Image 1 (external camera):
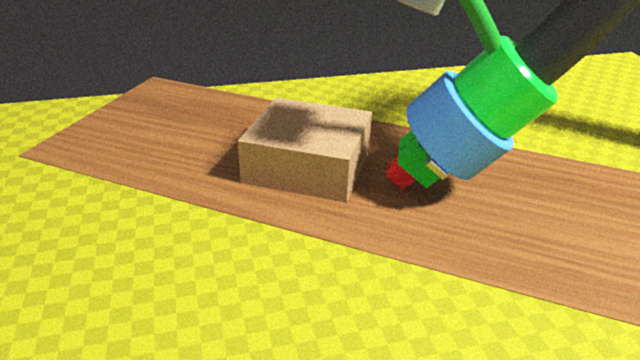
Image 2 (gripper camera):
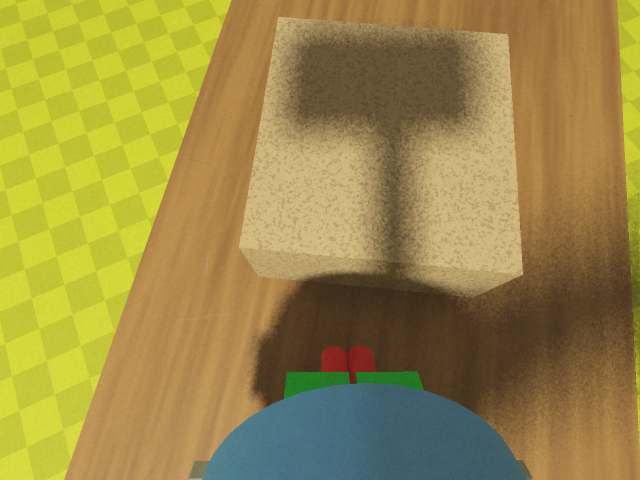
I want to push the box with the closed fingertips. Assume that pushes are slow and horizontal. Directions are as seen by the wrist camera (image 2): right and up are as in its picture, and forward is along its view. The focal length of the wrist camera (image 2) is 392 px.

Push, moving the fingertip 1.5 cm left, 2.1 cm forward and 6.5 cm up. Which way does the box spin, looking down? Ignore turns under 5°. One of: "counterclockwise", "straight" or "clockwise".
clockwise

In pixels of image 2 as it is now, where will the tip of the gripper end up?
(308, 207)

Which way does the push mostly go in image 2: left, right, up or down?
up

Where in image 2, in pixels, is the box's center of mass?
(378, 160)

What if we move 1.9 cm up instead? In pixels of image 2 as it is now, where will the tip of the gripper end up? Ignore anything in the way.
(346, 320)

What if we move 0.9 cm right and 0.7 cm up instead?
(368, 351)

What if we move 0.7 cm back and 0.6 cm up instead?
(347, 357)

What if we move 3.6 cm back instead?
(354, 408)
